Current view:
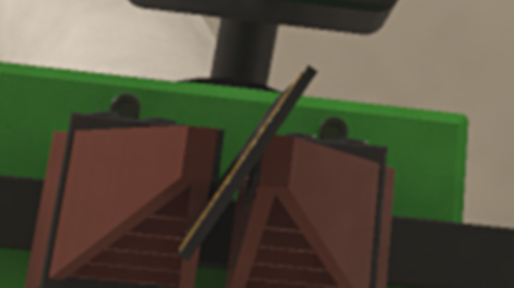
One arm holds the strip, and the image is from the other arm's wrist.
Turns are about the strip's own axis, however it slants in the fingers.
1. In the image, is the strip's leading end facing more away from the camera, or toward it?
toward
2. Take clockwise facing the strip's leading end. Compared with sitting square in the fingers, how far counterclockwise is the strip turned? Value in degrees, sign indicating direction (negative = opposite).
-28
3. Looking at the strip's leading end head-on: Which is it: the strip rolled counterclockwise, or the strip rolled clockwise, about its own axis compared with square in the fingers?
clockwise
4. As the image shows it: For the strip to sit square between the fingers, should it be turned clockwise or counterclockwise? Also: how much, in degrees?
counterclockwise, 28°
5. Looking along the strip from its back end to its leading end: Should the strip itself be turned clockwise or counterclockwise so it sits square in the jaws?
clockwise
